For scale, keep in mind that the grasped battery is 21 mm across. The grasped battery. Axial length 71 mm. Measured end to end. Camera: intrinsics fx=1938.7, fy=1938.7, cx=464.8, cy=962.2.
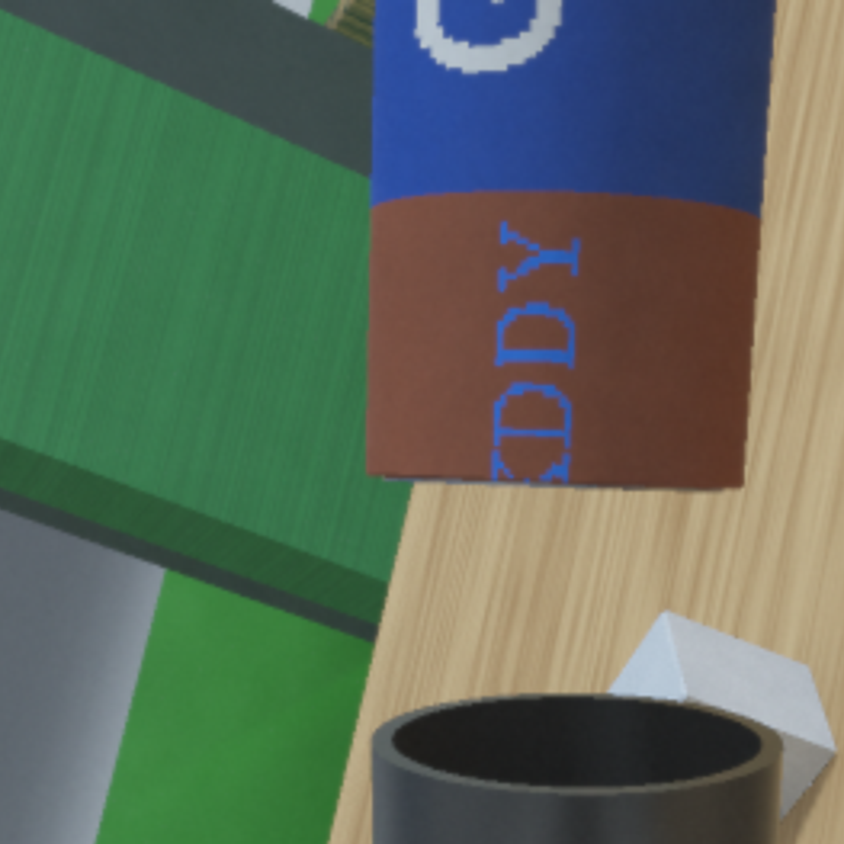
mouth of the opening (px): [576, 738]
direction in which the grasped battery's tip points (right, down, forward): [-0.03, 0.97, 0.25]
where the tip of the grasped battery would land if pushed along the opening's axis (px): [549, 741]
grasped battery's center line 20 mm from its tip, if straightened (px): [559, 92]
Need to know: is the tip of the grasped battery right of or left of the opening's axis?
left
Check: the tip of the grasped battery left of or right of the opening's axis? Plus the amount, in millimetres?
left, 1.5 mm
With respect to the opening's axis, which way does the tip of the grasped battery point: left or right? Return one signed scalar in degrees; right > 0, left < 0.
-2
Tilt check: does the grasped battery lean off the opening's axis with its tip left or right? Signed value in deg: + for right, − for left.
-2
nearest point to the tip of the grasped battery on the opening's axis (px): [581, 484]
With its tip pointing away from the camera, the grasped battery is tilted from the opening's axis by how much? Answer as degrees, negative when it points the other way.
-7
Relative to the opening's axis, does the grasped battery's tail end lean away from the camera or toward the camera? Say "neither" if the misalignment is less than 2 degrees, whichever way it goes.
away
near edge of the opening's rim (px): [576, 787]
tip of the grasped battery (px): [553, 486]
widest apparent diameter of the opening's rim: 370 px
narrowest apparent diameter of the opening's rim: 91 px
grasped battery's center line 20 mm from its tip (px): [570, 98]
